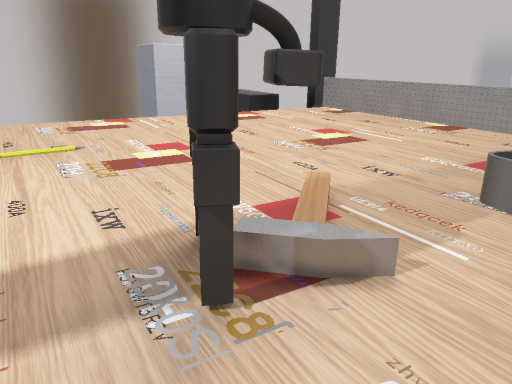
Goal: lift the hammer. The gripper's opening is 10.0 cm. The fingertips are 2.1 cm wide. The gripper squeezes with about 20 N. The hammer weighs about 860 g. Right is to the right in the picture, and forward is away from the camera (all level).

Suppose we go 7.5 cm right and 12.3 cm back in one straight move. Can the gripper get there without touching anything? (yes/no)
no
